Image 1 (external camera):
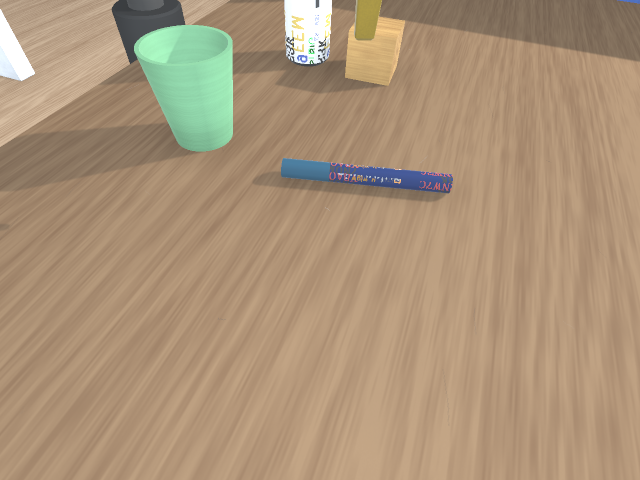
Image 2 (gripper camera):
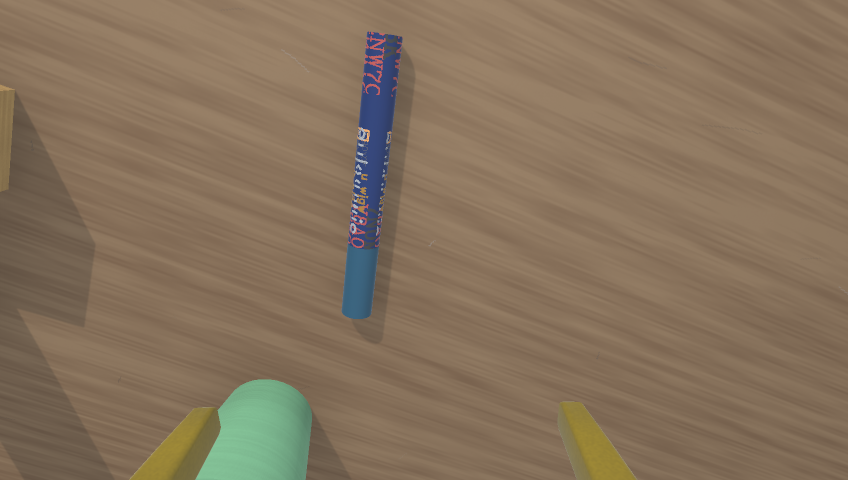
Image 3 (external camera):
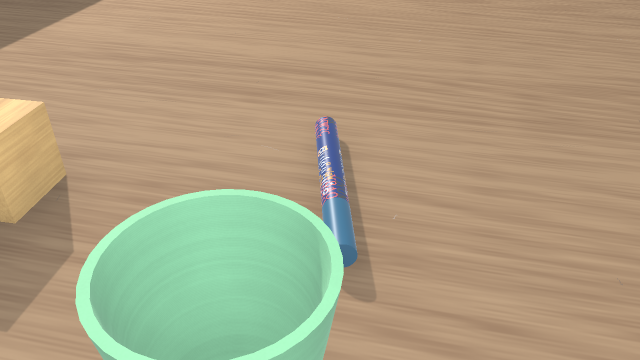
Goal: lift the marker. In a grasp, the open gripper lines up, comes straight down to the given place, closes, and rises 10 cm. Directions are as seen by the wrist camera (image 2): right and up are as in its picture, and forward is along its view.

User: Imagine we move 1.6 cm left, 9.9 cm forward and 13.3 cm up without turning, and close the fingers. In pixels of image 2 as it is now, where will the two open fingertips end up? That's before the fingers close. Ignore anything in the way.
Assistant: [274, 48] and [462, 45]

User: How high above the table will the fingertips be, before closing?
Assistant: 0.3 cm

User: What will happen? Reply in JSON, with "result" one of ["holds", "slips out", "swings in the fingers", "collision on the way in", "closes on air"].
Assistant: {"result": "holds"}

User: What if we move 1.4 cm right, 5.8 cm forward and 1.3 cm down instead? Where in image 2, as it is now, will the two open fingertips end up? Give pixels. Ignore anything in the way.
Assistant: [321, 397] and [552, 393]

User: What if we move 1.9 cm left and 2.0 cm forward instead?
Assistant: [184, 393] and [476, 389]

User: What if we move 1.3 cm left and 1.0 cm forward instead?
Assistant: [185, 405] and [499, 400]

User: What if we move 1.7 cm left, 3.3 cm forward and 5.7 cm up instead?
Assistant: [210, 202] and [478, 198]

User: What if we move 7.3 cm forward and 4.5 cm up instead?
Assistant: [295, 241] and [508, 238]
